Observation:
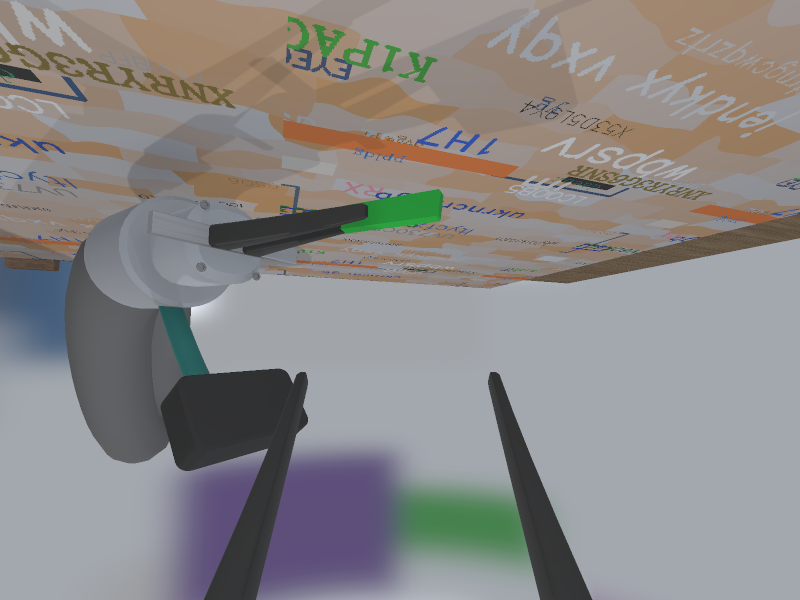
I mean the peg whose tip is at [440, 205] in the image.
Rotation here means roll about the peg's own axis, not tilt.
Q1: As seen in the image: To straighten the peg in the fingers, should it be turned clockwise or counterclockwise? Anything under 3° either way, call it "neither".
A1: counterclockwise
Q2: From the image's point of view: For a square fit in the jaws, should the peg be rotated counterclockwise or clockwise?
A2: counterclockwise
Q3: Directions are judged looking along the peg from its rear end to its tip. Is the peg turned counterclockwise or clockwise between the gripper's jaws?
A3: counterclockwise
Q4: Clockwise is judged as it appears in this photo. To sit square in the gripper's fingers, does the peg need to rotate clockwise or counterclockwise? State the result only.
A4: counterclockwise
